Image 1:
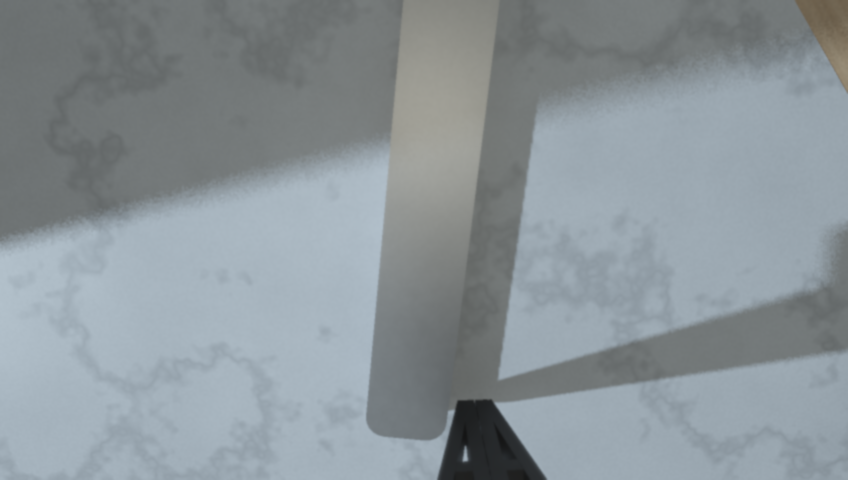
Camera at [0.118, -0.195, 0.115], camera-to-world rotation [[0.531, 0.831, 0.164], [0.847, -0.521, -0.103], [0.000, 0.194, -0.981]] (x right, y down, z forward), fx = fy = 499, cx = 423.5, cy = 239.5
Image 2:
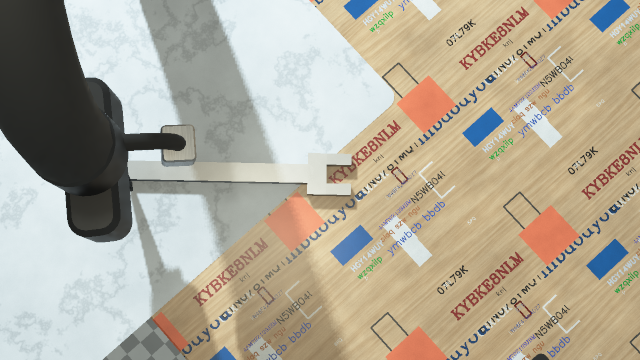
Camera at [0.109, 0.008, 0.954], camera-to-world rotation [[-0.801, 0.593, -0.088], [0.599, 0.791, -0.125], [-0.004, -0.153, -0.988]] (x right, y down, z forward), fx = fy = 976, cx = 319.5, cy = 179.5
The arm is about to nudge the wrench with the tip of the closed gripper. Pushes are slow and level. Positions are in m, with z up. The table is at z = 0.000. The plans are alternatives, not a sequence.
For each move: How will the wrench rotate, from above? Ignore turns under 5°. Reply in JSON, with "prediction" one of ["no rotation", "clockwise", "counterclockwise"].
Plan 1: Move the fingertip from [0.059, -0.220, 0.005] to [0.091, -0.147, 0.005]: {"prediction": "counterclockwise"}
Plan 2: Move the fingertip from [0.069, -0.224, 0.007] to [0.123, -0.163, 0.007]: {"prediction": "counterclockwise"}
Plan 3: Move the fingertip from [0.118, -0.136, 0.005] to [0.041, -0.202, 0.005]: {"prediction": "clockwise"}
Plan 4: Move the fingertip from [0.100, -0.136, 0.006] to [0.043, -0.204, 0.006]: {"prediction": "clockwise"}
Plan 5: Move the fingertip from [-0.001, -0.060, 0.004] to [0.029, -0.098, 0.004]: {"prediction": "no rotation"}
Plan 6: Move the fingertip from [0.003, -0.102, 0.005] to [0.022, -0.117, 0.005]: {"prediction": "no rotation"}
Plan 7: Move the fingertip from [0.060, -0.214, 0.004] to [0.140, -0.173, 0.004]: {"prediction": "counterclockwise"}
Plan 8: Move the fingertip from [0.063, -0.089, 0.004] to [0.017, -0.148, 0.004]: {"prediction": "counterclockwise"}
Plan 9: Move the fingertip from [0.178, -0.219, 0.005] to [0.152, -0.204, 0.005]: {"prediction": "no rotation"}
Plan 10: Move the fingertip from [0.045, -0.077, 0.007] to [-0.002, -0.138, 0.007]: {"prediction": "counterclockwise"}
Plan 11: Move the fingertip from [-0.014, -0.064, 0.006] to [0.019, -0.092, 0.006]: {"prediction": "no rotation"}
